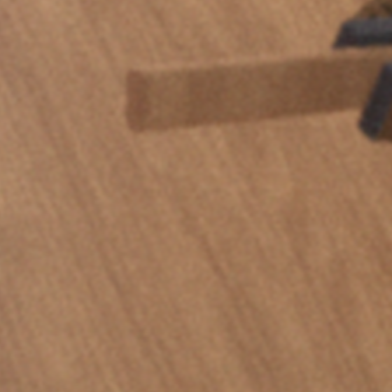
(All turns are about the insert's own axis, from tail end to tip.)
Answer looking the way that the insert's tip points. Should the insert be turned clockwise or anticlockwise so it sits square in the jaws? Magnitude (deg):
Anticlockwise, 24°
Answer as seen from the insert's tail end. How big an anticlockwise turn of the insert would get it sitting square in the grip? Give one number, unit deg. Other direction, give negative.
+24
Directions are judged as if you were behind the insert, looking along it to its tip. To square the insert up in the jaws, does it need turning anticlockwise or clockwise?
Anticlockwise
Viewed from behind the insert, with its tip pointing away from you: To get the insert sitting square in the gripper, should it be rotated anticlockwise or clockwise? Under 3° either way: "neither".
Anticlockwise
